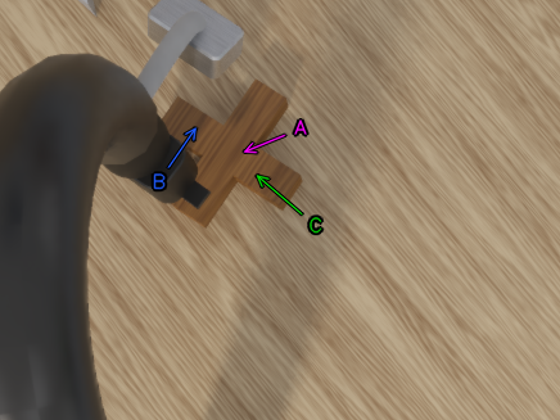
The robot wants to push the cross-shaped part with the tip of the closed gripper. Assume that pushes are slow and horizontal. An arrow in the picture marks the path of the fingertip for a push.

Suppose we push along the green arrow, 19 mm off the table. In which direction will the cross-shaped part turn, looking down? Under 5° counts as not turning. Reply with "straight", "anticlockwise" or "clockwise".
straight
